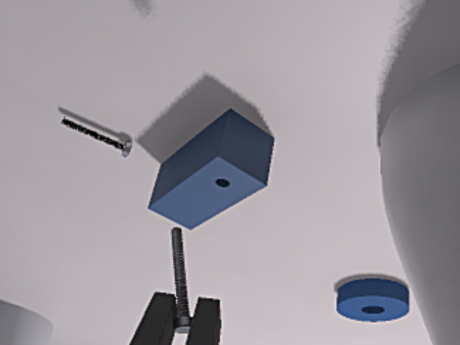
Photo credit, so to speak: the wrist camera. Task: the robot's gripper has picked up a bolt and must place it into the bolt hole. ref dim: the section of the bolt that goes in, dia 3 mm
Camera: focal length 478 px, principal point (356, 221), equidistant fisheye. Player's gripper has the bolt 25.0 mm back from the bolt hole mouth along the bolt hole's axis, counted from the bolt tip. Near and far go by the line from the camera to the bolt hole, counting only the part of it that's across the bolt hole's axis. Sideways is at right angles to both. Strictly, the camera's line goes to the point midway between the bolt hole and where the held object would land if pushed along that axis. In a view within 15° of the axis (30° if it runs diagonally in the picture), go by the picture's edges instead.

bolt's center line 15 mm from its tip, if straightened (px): (164, 284)
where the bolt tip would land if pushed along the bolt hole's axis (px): (196, 151)
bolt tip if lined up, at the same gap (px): (207, 257)
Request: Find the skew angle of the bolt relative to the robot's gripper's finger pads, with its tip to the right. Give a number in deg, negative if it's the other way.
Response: -16
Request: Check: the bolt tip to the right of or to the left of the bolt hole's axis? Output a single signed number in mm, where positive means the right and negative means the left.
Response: -10
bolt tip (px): (176, 229)
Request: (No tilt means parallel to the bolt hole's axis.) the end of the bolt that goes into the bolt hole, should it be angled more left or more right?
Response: right
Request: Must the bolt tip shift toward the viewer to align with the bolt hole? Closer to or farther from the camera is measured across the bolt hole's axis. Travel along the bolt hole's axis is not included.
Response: no
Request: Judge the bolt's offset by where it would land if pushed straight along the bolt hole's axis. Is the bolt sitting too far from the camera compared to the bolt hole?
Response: No
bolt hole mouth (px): (222, 183)
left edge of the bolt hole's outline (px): (215, 181)
